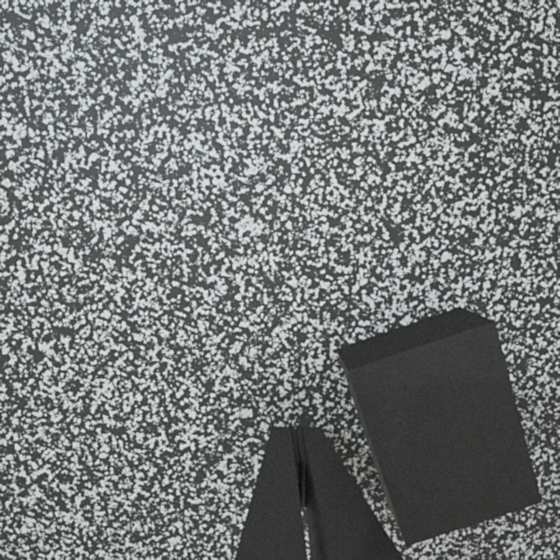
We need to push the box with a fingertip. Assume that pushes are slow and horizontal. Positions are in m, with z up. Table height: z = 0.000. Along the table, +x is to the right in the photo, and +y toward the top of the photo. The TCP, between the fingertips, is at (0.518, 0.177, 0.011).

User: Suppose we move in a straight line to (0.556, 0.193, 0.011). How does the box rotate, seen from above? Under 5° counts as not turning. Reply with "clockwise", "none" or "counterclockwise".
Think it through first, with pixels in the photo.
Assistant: The push goes from (295, 444) to (400, 402).
In the photo, it goes mostly right.
The center of mass is at (434, 422).
The push's line passes above the center of mass.
Pushing right, above the center of mass, turns it clockwise.
Answer: clockwise
